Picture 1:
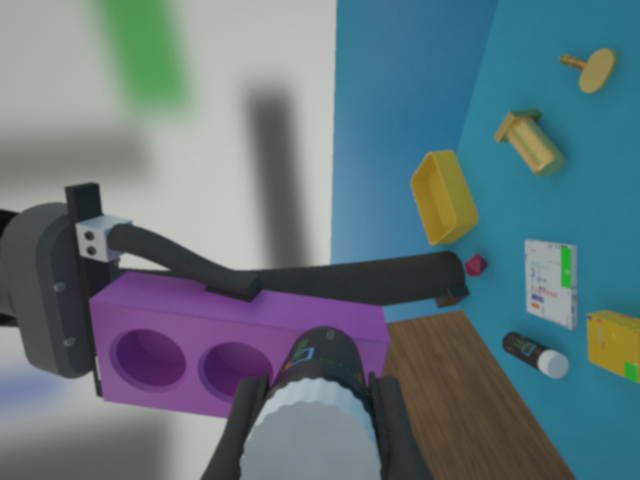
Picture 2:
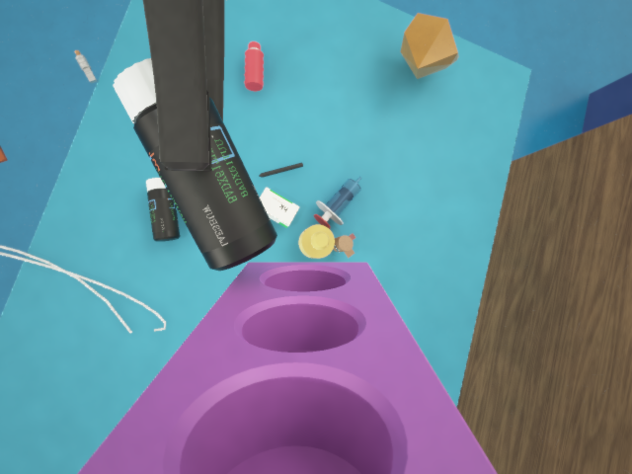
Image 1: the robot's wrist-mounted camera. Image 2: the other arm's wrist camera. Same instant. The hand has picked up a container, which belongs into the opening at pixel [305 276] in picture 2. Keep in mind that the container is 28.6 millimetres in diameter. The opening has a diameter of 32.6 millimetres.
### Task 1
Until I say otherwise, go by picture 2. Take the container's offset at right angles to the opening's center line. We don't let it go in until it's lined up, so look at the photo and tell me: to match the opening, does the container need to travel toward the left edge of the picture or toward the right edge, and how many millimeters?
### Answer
Toward the right edge, 23.0 mm

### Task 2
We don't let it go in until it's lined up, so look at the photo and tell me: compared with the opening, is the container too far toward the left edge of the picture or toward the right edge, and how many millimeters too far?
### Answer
Toward the left edge, 23.0 mm

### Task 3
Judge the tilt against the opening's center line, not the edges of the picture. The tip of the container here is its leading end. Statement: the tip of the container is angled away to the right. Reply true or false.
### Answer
true

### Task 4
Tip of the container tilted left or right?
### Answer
Right
